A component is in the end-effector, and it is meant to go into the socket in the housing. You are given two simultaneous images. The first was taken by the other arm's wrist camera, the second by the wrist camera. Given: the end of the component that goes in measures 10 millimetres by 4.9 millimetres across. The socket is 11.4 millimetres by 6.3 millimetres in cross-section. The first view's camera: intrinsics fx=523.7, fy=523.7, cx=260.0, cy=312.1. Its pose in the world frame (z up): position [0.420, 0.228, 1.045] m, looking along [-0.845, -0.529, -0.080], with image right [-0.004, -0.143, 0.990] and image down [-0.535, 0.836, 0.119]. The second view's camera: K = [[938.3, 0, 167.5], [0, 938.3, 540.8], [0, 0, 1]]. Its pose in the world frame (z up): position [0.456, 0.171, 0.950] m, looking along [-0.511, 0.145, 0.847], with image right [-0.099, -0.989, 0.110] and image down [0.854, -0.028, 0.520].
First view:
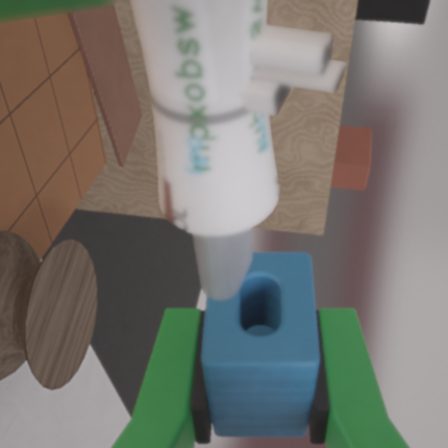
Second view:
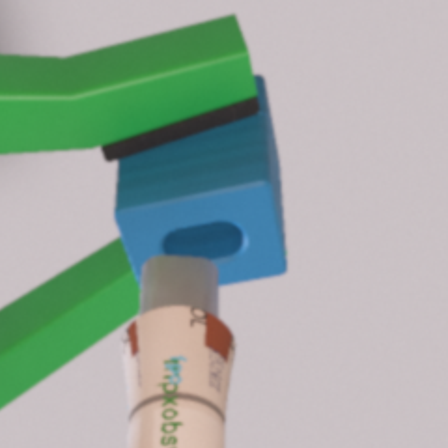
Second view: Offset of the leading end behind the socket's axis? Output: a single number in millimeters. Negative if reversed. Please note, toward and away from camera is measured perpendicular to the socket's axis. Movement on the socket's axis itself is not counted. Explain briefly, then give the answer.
The second view: leading end at x=180, y=270, socket at x=203, y=245
The first view: leading end at x=227, y=272, socket at x=260, y=302
Let g be the gap along the axis, d the offset away from the second view's camera, and s the offset to the right in the second view
s ≈ -3.0 mm
In the second view it looks 3.0 mm out along the axis: 0.65 g + 0.76 d + 0.01 s = 3.0
In the first view it looks -4.3 mm across the axis (right is positive): 0.97 d + 0.23 s = -4.3
Solving: g = 9.0 mm, d = -3.7 mm
Final answer: -3.7
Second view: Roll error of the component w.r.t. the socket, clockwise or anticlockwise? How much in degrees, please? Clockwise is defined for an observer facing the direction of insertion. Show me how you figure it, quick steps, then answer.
Across its leading end, its midline runs from x=144, y=268 to x=216, y=273
Matched to the socket, that would run from x=145, y=277 to x=215, y=264
So it's rolled about 18° clockwise
Final answer: Clockwise, 18°
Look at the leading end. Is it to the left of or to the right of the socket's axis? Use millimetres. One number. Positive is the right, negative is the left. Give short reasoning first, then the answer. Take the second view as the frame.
Leading end at x=180, y=270, socket at x=203, y=245
Gap along the axis ≈ 9.0 mm
Pushed straight in, it lands at x=181, y=223
Its miss has a component of 22.2 px to the left
Scale that way ≈ 7.36 px/mm
Offset = 22.2 / 7.36 = 3.0 mm
Final answer: -3.0
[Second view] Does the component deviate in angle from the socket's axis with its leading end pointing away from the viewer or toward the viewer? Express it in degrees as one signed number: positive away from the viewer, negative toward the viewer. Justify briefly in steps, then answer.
If it were straight, the component would be seen about 42° from end-on
It's seen about 41° from end-on
Its back end leans 42 - 41 = 1° toward the viewer, so its leading end points away from the viewer
Final answer: 1
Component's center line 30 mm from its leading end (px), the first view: x=204, y=43
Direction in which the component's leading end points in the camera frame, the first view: [0.02, 0.60, 0.80]
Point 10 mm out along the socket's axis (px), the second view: x=203, y=297
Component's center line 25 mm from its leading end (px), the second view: x=177, y=419
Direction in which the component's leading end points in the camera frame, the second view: [0.02, -0.84, 0.54]
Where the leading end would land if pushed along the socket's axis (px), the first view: x=230, y=313
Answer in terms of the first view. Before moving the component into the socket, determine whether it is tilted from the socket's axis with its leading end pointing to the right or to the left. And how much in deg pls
Right, 1°
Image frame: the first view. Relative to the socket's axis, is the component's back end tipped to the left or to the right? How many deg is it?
Left, 1°
